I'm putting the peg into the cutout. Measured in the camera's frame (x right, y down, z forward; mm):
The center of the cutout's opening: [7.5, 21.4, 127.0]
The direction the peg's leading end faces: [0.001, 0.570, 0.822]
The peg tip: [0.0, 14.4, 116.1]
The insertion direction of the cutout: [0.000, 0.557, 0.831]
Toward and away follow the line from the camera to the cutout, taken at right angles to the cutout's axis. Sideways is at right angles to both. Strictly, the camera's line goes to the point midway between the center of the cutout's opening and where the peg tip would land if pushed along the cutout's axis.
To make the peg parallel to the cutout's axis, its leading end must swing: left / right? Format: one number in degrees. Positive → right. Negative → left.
0

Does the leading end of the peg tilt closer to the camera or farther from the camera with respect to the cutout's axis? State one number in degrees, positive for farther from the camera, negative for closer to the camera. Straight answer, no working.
-1

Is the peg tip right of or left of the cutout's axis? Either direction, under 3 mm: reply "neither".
Left

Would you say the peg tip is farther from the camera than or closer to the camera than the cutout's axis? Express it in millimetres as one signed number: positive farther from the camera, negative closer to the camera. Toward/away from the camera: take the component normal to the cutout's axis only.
-0.8
